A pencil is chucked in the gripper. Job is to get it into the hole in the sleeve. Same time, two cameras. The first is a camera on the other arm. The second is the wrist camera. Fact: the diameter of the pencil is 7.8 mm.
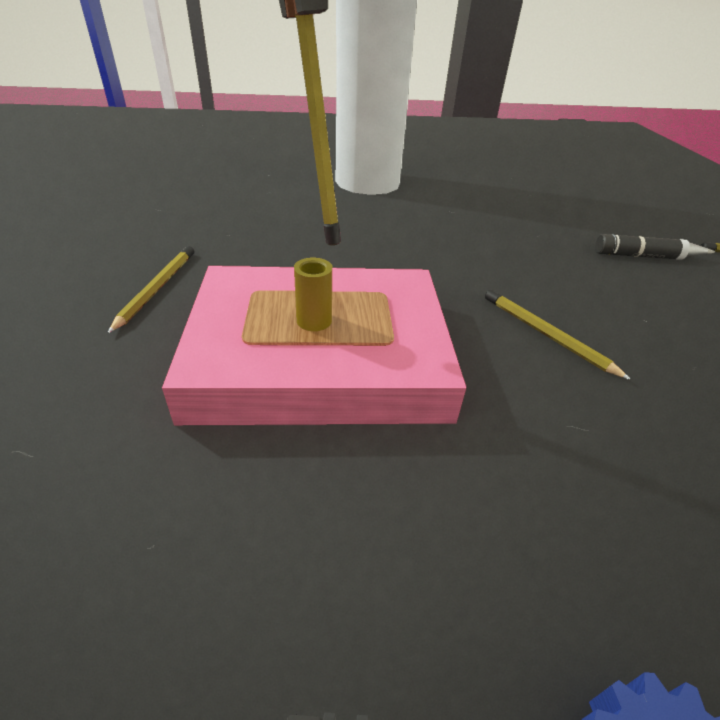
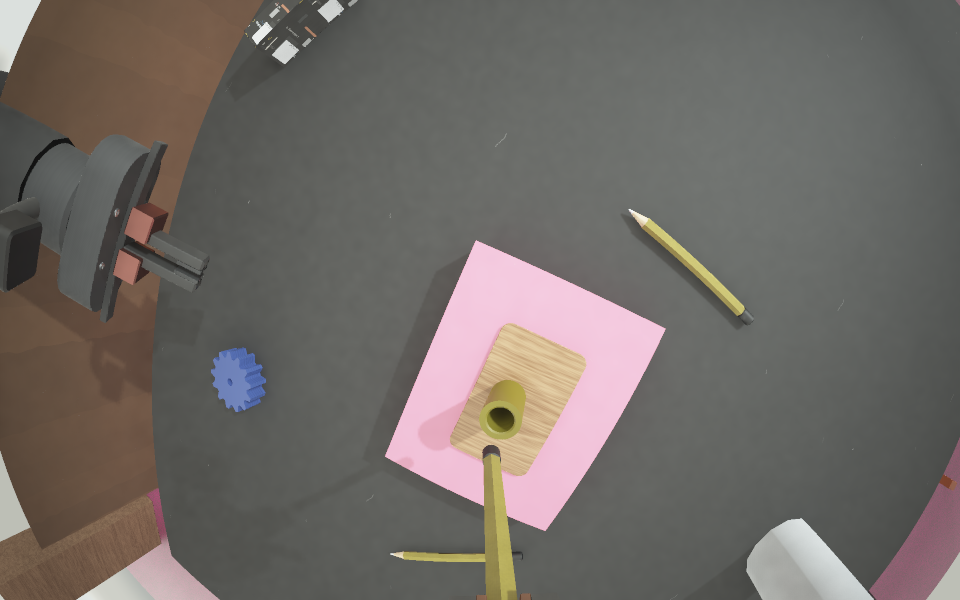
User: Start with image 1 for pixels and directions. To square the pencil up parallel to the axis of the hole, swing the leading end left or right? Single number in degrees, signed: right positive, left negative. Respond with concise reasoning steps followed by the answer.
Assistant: Leading end at x=333, y=243
50 mm back along its center line: x=319, y=134
If it were straight, that would be at x=335, y=136
The difference has a component of 15.4 px left
At about 2.3 px/mm, that's 15.4 / 2.3 = 6.7 mm
Its rear end leans asin(6.7 / 50) = 8° that way, so its leading end points right
Answer: -8
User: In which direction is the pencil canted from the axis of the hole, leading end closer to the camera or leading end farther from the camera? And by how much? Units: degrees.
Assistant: 7° closer
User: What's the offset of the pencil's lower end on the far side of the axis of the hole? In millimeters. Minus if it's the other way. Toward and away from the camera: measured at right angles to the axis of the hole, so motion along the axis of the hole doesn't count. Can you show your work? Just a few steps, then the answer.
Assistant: Image 1: leading end at x=333, y=243, hole at x=313, y=267
Image 2: leading end at x=491, y=451, hole at x=500, y=420
Let g be the gap along the axis, d the offset away from image 1's camera, and s the offset to the right in image 1
s ≈ 10.4 mm
In image 1 it looks 11.6 mm out along the axis: 0.87 g + 0.5 d - 0.01 s = 11.6
In image 2 it looks 0.4 mm across the axis (right is positive): 0.99 d - 0.15 s = 0.4
Solving: g = 12.3 mm, d = 2.0 mm
Answer: +2.0
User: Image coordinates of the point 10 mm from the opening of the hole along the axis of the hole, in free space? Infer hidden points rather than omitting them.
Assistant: x=312, y=249
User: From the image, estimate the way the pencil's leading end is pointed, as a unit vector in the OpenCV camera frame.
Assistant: [0.09, 0.83, 0.56]
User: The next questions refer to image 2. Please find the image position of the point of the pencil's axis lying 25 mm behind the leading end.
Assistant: x=493, y=477
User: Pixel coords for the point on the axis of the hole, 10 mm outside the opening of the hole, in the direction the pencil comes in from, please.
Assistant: x=497, y=429
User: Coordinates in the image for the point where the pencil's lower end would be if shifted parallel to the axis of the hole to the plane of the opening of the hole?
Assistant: x=494, y=439
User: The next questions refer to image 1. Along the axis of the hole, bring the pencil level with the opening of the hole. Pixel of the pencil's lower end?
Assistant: x=333, y=265
